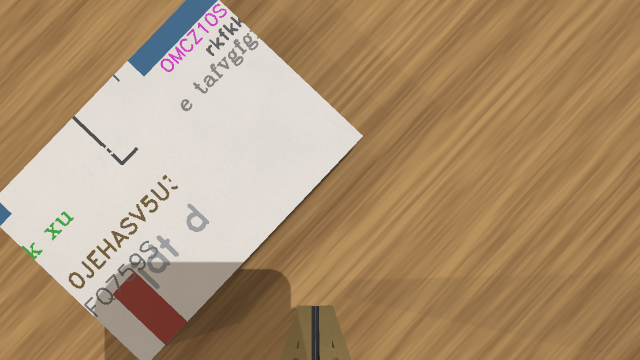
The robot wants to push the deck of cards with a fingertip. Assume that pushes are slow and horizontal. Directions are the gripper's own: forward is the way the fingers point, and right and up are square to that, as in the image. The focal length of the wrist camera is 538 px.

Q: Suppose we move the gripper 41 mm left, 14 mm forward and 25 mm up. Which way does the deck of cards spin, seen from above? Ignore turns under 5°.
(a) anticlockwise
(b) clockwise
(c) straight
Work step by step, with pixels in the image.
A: The push goes from (315, 311) to (178, 219).
In the image, it goes mostly left.
The center of mass is at (181, 174).
The push's line passes below the center of mass.
Pushing left, below the center of mass, turns it clockwise.
Answer: b
